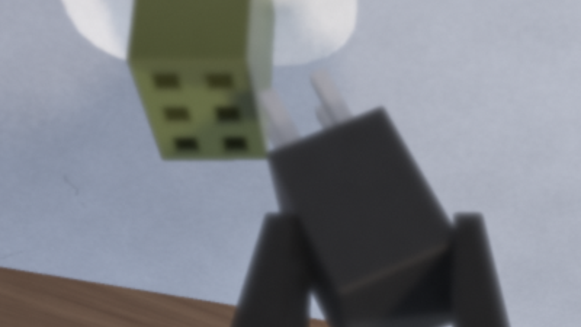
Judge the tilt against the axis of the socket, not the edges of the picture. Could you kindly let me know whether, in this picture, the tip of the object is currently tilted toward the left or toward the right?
The tip is tilted toward the left.
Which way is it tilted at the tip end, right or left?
left
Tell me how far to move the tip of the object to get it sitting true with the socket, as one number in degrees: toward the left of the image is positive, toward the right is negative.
-25°
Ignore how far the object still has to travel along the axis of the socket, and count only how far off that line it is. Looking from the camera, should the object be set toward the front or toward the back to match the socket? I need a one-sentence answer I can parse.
It should be set toward the back.
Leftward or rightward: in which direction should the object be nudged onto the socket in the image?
Leftward
